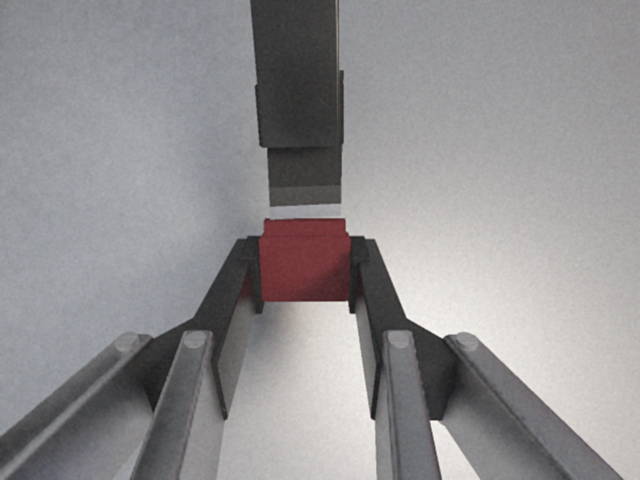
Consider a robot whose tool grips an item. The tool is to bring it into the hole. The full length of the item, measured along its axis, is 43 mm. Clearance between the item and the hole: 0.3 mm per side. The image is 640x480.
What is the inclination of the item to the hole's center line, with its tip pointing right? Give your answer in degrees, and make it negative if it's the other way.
0
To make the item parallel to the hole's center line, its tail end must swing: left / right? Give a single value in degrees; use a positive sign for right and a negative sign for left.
0
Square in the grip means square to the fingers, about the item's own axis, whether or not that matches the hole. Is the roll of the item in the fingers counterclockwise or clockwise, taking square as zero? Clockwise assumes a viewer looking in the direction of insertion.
counterclockwise
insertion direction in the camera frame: [0.00, 0.95, 0.31]
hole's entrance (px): (305, 219)
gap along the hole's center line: 2 mm
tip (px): (306, 217)
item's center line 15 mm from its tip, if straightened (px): (305, 170)
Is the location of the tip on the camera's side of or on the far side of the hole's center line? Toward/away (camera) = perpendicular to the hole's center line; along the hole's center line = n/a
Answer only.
camera's side
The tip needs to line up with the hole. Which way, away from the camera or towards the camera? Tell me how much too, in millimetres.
5 mm away
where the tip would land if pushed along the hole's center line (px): (306, 223)
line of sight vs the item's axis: 76°
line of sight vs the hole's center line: 75°
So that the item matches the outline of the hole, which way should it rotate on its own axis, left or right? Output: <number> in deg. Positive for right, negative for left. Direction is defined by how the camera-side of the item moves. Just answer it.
-12
